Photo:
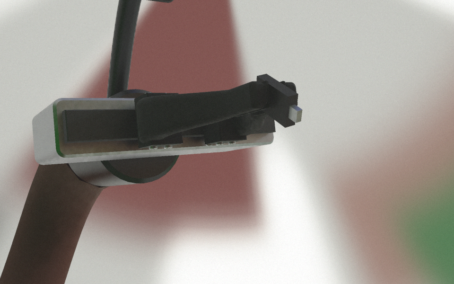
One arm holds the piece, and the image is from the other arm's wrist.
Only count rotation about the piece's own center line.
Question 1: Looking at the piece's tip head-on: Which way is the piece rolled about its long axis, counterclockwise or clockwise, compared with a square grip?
Counterclockwise
